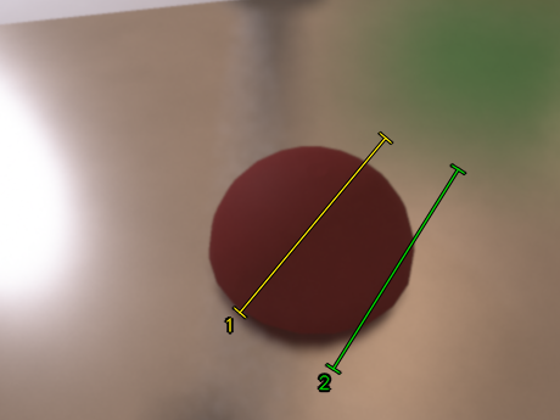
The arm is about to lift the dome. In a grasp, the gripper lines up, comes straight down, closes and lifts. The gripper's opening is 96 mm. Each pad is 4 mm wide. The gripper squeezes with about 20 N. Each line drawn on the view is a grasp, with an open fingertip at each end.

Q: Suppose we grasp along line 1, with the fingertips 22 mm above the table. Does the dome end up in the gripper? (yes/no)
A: no
